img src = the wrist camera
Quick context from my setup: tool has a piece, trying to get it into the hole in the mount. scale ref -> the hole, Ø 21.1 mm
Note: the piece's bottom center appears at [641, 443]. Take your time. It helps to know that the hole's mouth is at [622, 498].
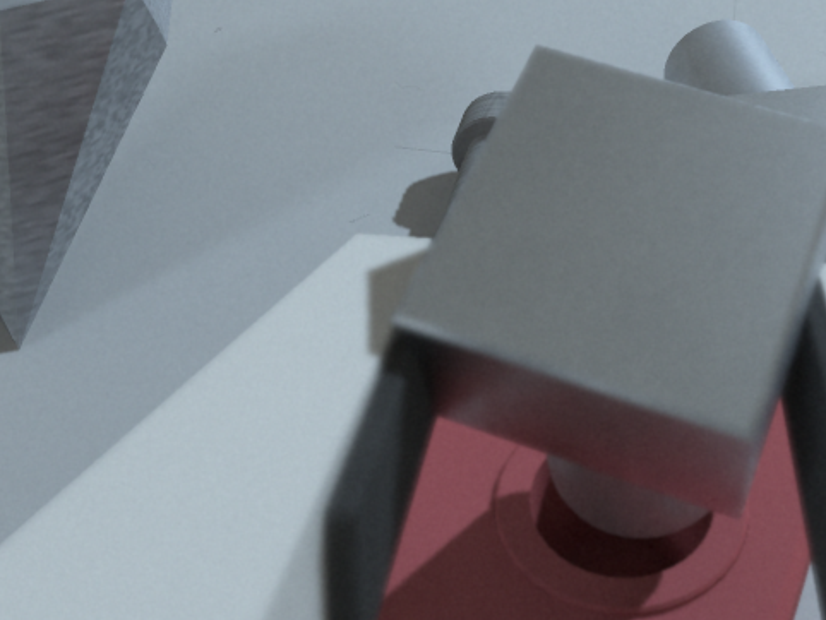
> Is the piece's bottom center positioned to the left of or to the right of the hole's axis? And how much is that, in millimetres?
right, 2 mm

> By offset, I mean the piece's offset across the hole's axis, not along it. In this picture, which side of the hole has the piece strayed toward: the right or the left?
It has strayed toward the right.

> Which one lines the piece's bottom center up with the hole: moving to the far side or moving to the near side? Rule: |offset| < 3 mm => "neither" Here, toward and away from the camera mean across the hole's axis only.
neither

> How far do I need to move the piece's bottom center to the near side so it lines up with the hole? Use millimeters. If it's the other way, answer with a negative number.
0

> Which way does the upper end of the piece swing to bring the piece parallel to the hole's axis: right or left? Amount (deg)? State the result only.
right, 3°

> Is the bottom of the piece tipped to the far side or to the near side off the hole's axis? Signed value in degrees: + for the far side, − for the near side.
19

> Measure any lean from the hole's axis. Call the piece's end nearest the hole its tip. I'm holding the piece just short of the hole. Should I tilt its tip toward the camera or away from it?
Toward the camera.
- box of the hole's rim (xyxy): [529, 427, 714, 578]
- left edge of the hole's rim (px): [530, 490]
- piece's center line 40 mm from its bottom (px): [635, 263]
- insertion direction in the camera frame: [-0.07, 0.78, 0.62]
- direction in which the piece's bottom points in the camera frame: [0.00, 0.53, 0.85]
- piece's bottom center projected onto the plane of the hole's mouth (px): [636, 498]
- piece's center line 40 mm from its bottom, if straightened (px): [670, 149]
